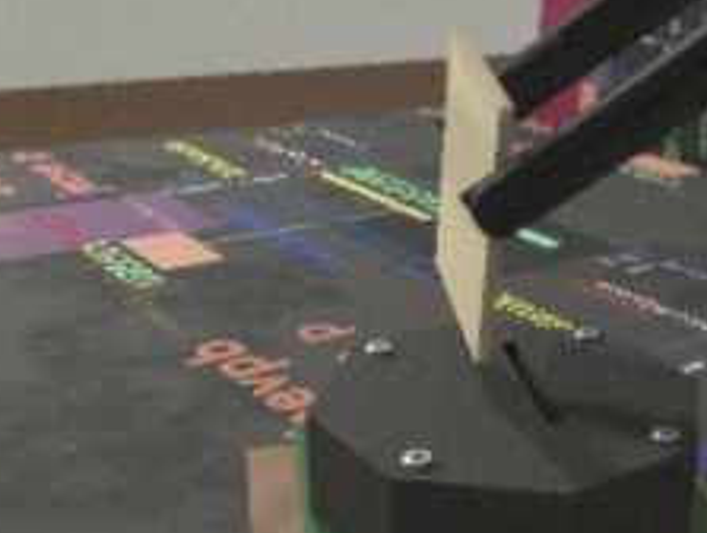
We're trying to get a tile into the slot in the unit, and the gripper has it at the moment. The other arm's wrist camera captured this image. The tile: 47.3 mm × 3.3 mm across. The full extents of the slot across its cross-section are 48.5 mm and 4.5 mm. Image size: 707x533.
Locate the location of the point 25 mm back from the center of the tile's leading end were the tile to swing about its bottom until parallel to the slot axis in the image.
(462, 216)

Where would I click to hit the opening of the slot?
(530, 380)

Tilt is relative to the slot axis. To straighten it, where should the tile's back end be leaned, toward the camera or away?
It should be leaned away from the camera.

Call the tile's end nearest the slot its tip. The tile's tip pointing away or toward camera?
away

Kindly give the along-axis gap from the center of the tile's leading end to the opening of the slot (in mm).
12.9

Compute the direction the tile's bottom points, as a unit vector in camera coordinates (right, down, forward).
[-0.14, 0.83, 0.55]

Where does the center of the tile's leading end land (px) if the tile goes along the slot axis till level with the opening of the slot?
(460, 356)

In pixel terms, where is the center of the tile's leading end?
(461, 310)

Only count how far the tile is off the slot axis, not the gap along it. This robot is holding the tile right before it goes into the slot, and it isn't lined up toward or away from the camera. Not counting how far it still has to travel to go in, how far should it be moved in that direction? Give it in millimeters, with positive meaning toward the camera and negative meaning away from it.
+14.0 mm

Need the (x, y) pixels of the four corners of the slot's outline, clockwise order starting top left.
(499, 343), (516, 342), (566, 422), (547, 424)

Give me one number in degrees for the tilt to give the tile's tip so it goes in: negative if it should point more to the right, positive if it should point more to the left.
-3.4°

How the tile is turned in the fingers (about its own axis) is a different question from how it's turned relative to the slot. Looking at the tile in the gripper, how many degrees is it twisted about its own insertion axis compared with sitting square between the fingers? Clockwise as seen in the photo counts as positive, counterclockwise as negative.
-6.1°

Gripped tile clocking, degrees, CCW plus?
+6.1°
